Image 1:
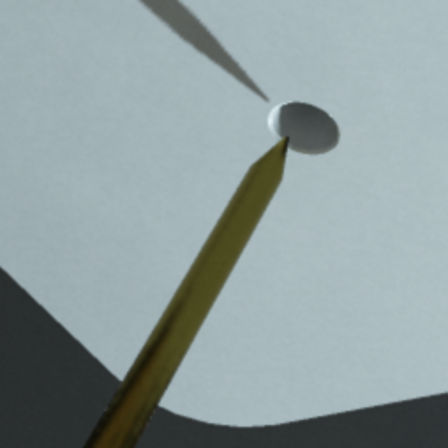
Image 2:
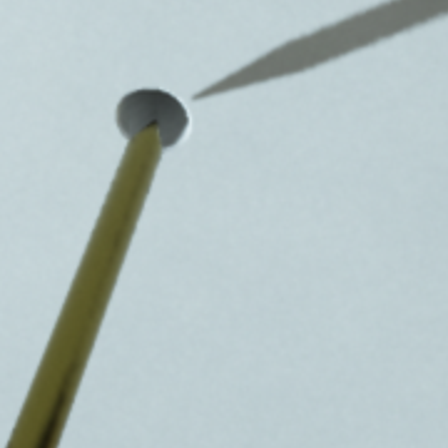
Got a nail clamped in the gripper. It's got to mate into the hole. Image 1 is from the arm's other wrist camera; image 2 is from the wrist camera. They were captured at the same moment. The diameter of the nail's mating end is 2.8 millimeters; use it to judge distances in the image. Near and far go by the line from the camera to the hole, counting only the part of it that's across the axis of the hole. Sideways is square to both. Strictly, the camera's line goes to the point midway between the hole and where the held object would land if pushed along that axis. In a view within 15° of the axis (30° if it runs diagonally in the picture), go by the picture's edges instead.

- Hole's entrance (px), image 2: (153, 120)
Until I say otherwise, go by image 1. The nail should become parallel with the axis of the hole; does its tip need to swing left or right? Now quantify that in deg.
0 degrees
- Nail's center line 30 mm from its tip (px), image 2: (58, 377)
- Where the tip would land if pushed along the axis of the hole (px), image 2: (157, 111)
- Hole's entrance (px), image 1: (304, 128)
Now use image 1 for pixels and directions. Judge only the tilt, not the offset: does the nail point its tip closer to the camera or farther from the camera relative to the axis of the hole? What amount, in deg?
Closer, 4 degrees
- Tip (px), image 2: (154, 122)
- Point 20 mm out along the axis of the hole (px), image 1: (197, 322)
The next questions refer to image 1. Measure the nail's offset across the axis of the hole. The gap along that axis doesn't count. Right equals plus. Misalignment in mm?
-0.9 mm
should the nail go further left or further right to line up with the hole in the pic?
further right
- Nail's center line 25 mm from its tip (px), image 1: (129, 412)
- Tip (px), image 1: (286, 137)
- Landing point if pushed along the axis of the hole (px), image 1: (293, 125)
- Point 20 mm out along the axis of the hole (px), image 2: (110, 285)
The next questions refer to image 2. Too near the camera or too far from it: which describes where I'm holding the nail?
Too near the camera.
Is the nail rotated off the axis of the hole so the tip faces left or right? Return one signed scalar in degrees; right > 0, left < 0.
3
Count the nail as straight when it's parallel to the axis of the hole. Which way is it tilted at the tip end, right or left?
right
